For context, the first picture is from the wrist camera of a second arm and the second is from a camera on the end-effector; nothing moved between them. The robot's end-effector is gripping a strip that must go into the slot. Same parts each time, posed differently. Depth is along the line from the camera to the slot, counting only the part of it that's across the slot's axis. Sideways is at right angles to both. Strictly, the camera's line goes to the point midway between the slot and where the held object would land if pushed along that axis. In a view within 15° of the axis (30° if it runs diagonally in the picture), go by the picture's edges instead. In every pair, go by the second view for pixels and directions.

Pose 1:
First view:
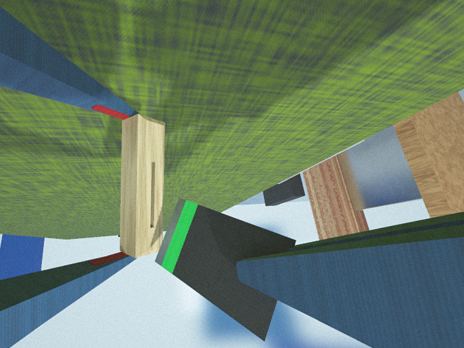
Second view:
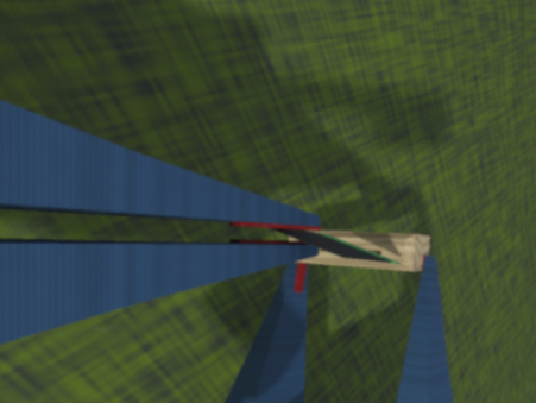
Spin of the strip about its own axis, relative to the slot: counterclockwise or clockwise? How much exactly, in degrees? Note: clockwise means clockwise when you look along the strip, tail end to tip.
clockwise, 17 degrees
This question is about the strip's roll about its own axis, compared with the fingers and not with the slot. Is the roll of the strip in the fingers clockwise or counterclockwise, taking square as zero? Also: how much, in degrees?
clockwise, 18 degrees
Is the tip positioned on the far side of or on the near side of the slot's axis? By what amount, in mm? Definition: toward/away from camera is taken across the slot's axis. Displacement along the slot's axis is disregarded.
near side, 13.3 mm
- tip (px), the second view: (365, 249)
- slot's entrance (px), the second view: (349, 250)

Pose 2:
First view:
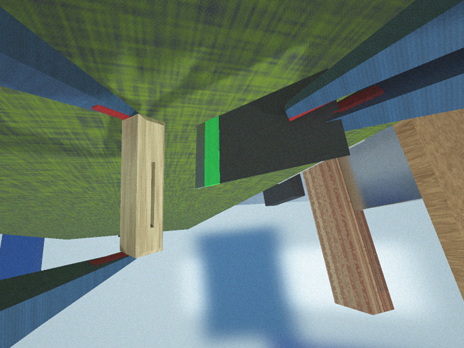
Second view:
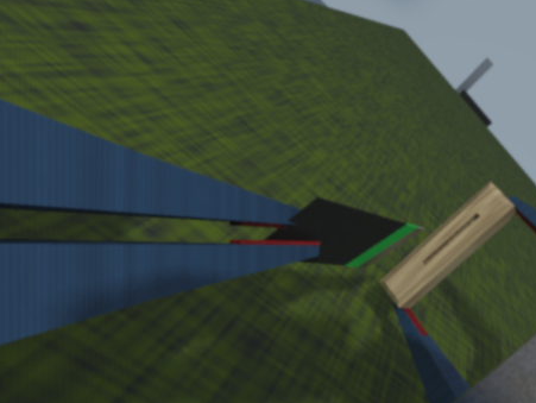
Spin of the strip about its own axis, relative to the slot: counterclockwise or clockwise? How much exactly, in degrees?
clockwise, 15 degrees
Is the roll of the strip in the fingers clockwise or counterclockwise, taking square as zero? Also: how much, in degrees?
counterclockwise, 31 degrees
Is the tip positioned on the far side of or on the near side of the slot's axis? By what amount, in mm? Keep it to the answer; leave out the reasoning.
far side, 10.1 mm
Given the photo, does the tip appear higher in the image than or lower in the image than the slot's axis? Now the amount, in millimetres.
lower, 12.5 mm
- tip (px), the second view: (393, 248)
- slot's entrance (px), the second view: (450, 239)
